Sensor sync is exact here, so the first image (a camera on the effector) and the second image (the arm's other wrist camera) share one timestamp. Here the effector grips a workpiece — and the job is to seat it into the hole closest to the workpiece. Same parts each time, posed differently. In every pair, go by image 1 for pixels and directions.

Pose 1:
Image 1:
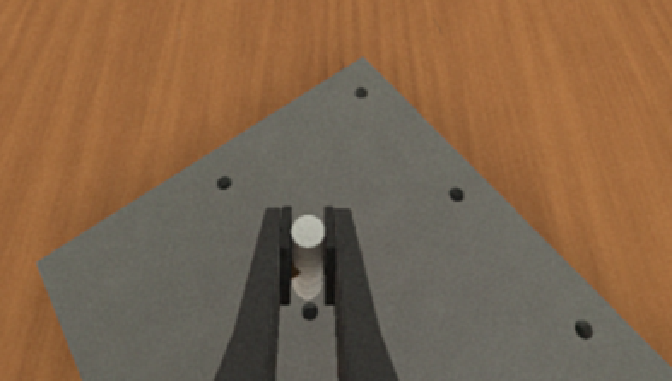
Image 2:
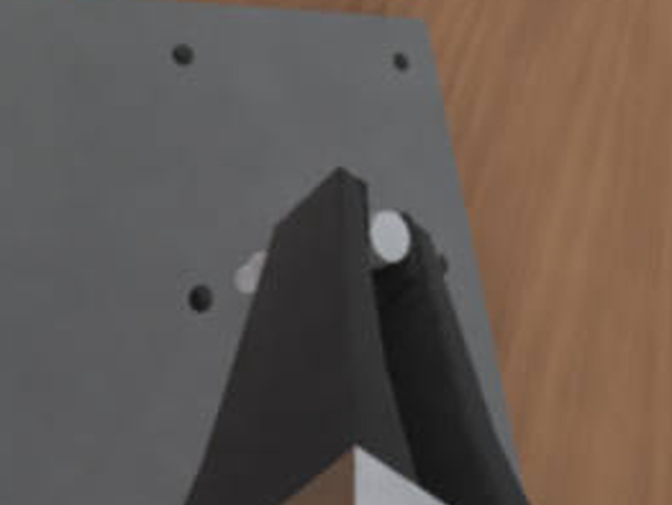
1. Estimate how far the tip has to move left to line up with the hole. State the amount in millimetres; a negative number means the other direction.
0
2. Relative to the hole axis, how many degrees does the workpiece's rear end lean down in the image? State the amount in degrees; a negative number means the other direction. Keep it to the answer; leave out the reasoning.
-2
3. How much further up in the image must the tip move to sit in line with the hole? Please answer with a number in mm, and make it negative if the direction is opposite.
-1
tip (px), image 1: (307, 291)
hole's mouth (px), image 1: (309, 311)

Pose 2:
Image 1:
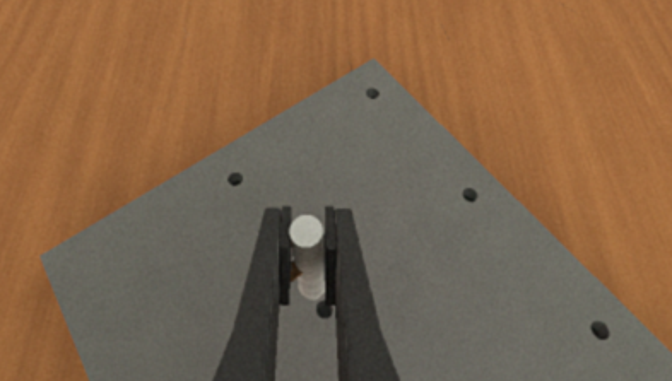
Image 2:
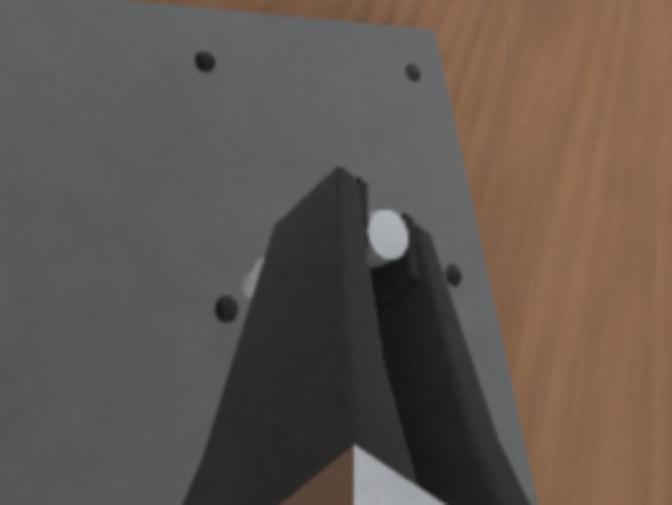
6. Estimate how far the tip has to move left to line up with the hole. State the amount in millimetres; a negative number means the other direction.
-4
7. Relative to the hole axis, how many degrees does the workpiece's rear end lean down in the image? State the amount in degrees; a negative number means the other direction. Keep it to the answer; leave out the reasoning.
0
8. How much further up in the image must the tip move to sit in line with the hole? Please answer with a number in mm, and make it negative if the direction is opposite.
-1
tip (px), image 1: (313, 291)
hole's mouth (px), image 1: (324, 309)

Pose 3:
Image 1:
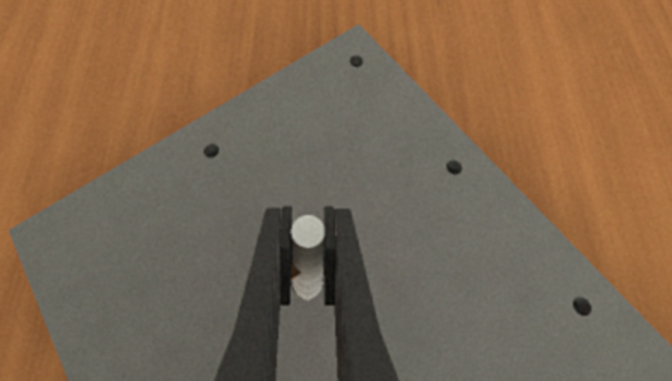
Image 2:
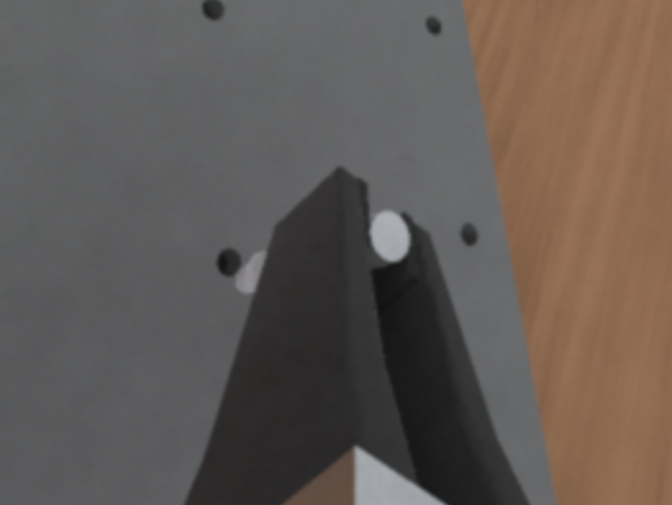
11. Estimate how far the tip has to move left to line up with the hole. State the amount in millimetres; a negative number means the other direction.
+2
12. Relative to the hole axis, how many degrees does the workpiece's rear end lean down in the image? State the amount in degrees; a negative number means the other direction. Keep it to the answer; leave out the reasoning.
-5
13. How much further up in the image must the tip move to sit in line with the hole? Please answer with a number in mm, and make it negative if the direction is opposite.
+3
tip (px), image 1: (307, 291)
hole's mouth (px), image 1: (300, 284)

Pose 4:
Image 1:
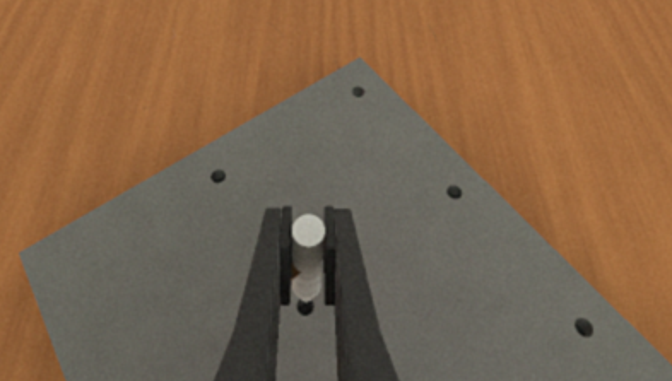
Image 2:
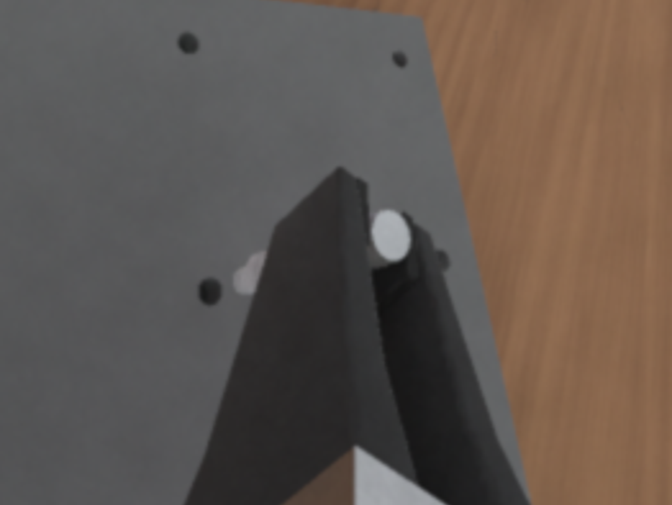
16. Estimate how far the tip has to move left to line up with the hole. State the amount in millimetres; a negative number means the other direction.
0
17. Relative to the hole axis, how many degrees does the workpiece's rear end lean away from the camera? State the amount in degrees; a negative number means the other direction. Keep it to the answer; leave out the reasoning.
0
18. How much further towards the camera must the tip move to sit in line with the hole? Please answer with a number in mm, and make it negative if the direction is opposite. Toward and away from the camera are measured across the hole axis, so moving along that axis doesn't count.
0
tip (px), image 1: (306, 292)
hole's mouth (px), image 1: (305, 306)

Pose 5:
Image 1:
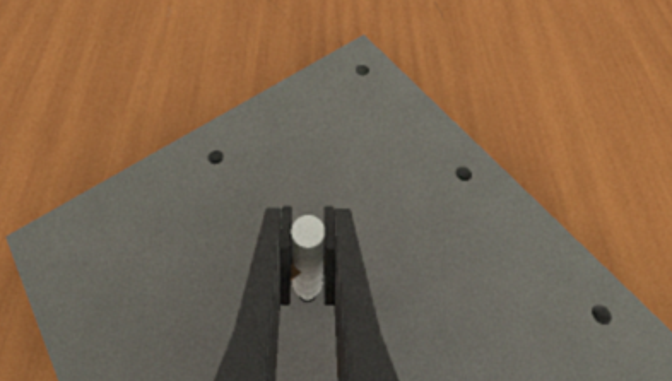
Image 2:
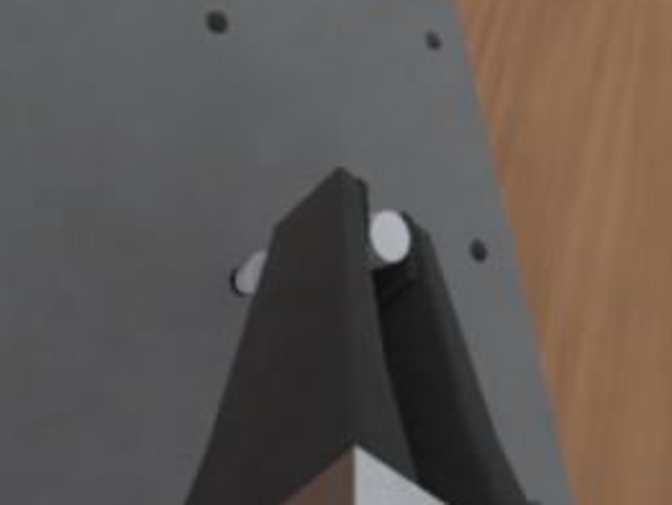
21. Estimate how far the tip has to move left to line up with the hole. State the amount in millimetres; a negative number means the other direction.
0
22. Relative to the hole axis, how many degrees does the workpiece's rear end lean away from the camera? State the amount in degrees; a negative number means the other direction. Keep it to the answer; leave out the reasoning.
0
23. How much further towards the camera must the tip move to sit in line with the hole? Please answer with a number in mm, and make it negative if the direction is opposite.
0
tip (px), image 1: (307, 291)
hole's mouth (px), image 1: (307, 292)

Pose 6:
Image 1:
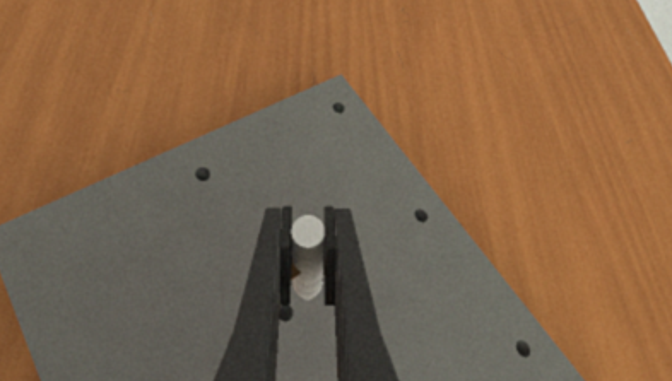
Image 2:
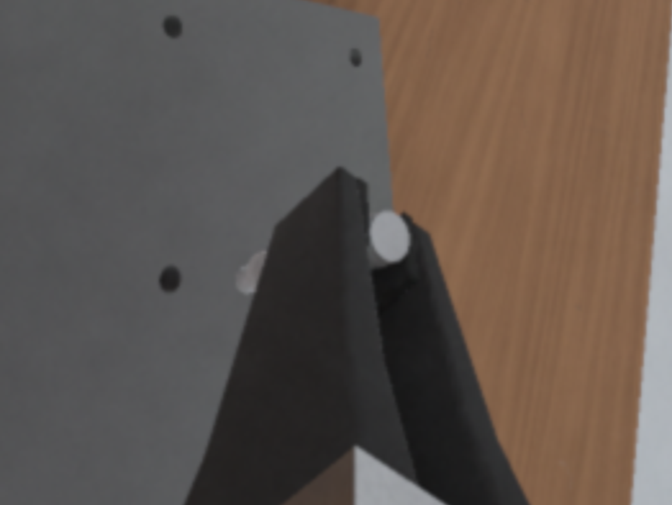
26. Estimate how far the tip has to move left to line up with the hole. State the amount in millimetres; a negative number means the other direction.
+1
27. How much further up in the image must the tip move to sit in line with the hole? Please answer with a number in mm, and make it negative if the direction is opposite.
0
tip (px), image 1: (307, 291)
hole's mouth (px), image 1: (285, 312)
